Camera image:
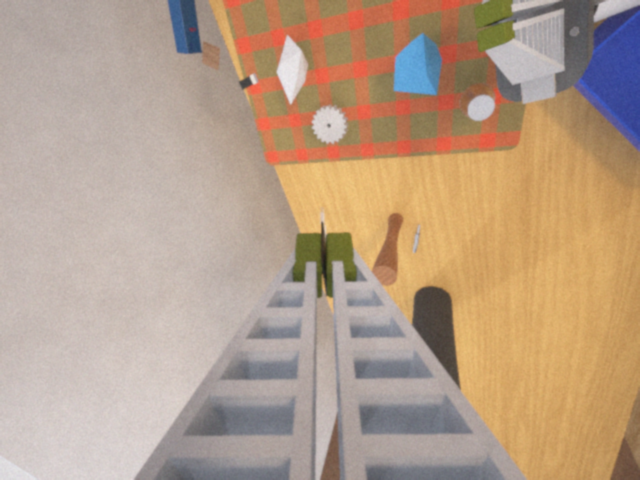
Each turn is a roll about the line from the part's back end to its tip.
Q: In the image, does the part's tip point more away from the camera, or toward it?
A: away
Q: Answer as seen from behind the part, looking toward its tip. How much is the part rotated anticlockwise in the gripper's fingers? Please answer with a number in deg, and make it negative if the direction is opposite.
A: +6
